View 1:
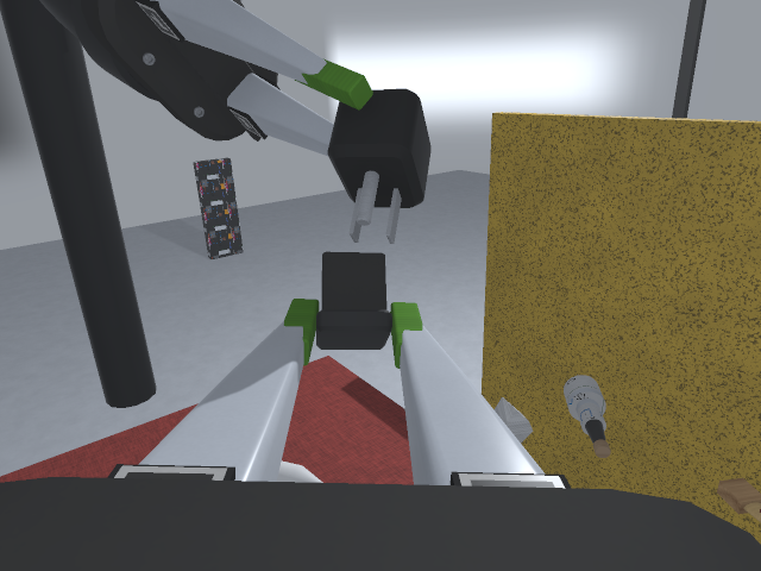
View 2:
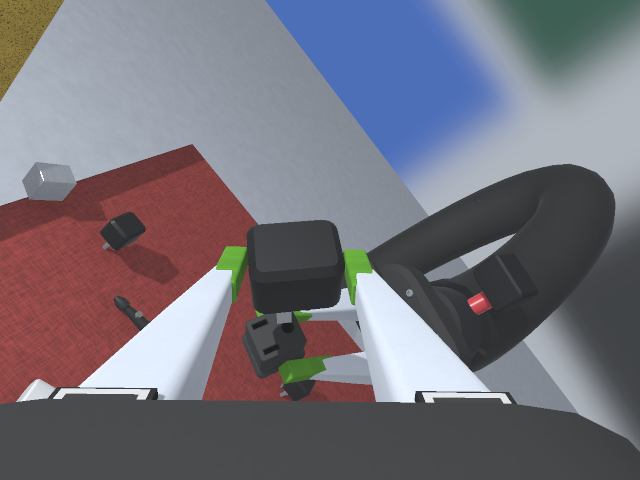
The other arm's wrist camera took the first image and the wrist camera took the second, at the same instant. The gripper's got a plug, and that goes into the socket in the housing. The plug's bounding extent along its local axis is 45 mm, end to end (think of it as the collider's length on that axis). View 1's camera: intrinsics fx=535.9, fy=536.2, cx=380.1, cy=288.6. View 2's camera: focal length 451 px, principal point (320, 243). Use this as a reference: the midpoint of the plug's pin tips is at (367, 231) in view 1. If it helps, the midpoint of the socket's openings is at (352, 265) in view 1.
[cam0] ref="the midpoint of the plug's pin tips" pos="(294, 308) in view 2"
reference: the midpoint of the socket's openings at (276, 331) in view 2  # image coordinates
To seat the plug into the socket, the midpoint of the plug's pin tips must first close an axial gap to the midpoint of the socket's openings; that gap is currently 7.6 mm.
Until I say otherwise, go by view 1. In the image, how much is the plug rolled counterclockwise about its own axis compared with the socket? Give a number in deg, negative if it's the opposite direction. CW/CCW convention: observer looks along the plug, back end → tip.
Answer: -20
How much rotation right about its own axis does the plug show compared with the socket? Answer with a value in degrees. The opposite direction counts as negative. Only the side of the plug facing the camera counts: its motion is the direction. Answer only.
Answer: -20
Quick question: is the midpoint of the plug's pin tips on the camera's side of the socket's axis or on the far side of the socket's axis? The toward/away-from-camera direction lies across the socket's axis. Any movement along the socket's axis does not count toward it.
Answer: camera's side
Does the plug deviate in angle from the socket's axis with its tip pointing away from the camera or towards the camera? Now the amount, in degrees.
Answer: towards, 1 deg
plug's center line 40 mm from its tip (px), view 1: (386, 132)
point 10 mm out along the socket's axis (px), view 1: (351, 239)
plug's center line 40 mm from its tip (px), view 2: (294, 253)
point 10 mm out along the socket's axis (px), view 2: (277, 324)
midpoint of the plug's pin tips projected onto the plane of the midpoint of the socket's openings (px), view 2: (292, 314)
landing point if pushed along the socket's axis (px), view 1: (368, 253)
